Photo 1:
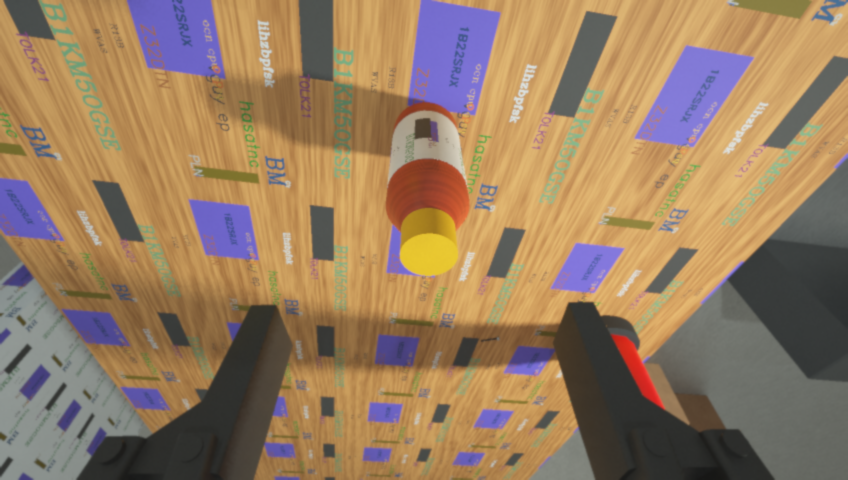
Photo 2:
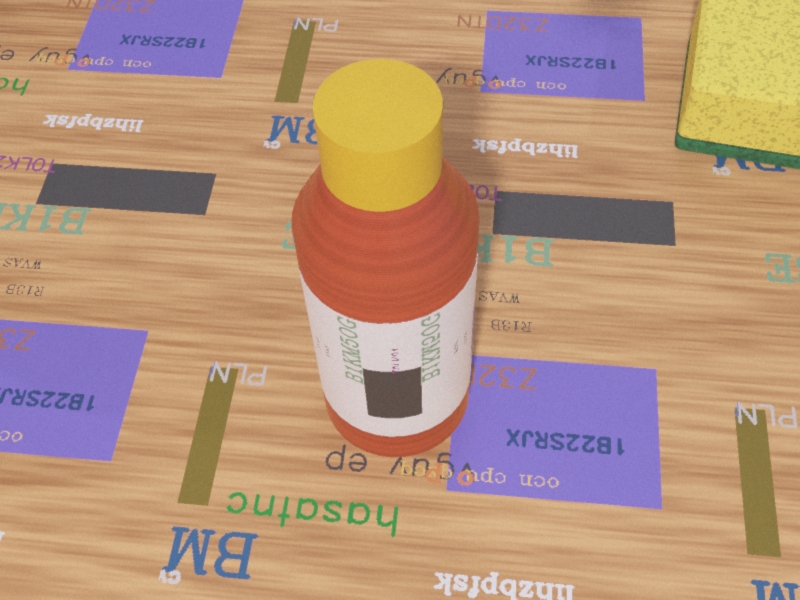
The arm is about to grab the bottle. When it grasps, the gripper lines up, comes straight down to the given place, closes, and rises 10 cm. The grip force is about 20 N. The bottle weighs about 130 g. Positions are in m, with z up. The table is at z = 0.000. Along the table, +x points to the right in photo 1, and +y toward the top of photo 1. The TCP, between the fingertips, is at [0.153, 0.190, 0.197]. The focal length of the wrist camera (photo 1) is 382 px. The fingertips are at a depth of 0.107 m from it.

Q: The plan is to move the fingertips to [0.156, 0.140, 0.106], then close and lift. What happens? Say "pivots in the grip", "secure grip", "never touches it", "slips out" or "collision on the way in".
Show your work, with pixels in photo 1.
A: Open fingertips: [356, 243] and [497, 242]
Their height above the table: 0.106 m
Way in: clear.
The fingers overlap it by 0.023 m from their tips.
Width at the pads: 0.028 m
Once gripped, the pads press on it about 30° from head-on.
Weight: about 130 g
Center of mass: [426, 174], 0.009 m horizontally from the middle of where it's gripped
The pads can hold that.
Answer: secure grip
